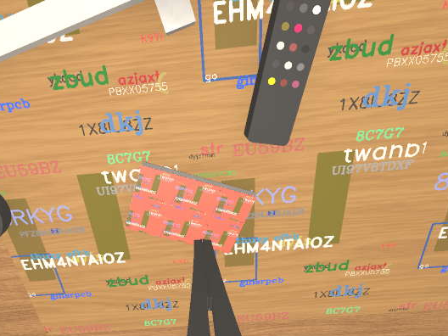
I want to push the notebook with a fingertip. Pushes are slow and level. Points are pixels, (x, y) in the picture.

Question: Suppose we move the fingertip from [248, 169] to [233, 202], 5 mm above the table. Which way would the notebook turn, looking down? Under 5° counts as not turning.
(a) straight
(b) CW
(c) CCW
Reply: b
